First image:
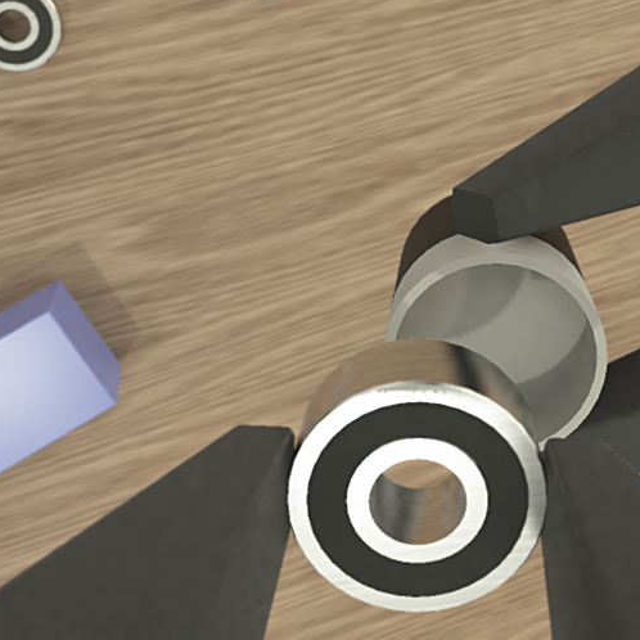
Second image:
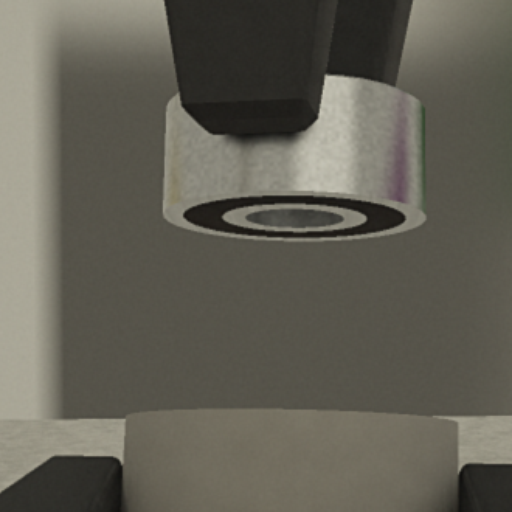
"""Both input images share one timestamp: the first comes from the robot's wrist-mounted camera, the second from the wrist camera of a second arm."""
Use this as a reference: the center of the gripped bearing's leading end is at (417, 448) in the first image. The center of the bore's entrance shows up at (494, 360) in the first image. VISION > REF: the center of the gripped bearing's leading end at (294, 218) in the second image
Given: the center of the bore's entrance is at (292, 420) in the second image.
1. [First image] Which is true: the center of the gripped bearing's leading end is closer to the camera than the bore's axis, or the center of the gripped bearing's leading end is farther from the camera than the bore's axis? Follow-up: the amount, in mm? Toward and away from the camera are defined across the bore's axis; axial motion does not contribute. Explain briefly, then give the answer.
The first image: leading end at (417, 448), bore at (494, 360)
The second image: leading end at (294, 218), bore at (292, 420)
Let g be the gap along the axis, d the offset away from the first image's camera, and s the offset to the right in the first image
s ≈ -11.2 mm
In the first image it looks 10.8 mm out along the axis: 0.39 g + 0.92 d + 0.08 s = 10.8
In the second image it looks 24.1 mm out along the axis: 1.0 g - 0.01 d + 0.06 s = 24.1
Solving: g = 24.8 mm, d = 2.2 mm
So: Farther, 2.2 mm
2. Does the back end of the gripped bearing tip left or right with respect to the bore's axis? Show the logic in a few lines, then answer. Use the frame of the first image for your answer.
Leading end at (417, 448)
10 mm back along its center line: (417, 487)
If it were straight, that would be at (414, 487)
The difference has a component of 3.2 px right
At about 8.07 px/mm, that's 3.2 / 8.07 = 0.4 mm
Its back end leans asin(0.4 / 10) = 2° that way, so its leading end points left
So: Right
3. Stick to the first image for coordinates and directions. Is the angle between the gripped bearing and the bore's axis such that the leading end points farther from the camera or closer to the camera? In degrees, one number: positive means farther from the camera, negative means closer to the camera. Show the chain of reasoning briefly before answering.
Leading end at (417, 448)
10 mm back along its center line: (417, 487)
If it were straight, that would be at (414, 487)
The difference has a component of 0.2 px farther from the camera
At about 7.17 px/mm, that's 0.2 / 7.17 = 0.0 mm
Its back end leans asin(0.0 / 10) = 0° that way
So: 0
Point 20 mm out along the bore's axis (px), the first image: (500, 417)
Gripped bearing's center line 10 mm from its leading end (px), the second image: (295, 138)
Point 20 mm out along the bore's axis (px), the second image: (296, 237)
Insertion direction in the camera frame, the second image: [-0.02, 0.97, -0.22]
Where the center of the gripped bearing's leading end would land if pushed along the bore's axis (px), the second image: (289, 426)
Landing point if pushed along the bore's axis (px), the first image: (424, 373)
